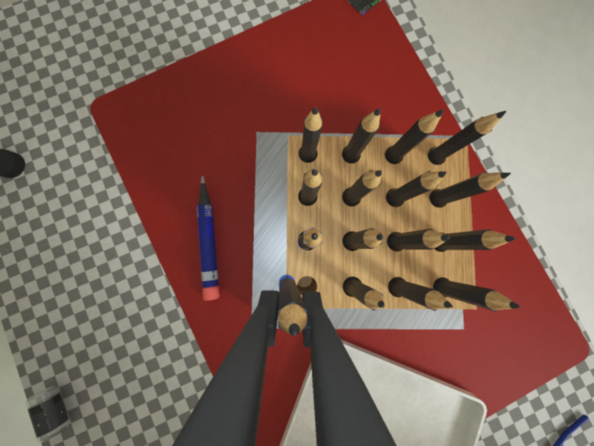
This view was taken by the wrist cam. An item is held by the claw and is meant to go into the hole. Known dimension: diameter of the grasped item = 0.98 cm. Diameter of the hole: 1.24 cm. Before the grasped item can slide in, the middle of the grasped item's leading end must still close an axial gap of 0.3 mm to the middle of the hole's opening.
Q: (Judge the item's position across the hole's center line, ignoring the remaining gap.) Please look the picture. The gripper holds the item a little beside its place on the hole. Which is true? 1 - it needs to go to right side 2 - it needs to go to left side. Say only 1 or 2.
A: 1

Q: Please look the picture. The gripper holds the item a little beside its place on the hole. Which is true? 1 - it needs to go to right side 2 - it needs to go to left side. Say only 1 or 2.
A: 1

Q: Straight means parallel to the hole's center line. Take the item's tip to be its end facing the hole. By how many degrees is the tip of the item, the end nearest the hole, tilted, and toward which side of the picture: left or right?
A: 2° to the left

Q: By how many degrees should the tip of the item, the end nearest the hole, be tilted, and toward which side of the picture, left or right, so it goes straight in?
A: 2° to the right

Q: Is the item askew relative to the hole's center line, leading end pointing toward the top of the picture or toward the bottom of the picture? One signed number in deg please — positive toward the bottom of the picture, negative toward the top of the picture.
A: 0

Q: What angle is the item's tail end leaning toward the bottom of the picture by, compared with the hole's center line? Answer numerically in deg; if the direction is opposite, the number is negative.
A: 0

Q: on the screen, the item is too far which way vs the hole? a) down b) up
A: b

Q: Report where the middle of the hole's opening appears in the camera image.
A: (307, 286)

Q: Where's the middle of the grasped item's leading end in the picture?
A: (286, 282)

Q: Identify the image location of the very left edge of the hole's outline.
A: (297, 286)

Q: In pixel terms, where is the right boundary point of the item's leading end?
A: (293, 282)

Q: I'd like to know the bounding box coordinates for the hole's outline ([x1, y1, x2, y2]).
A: [297, 276, 317, 296]

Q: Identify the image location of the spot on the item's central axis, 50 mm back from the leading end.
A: (289, 298)

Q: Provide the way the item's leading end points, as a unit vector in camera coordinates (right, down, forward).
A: [-0.06, 0.10, 0.99]

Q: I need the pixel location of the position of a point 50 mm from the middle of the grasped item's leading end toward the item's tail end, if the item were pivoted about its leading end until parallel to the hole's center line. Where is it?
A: (284, 297)

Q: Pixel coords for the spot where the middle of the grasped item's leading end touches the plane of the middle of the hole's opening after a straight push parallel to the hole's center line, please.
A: (286, 282)

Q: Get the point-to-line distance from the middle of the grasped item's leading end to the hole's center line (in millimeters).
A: 12.5 mm
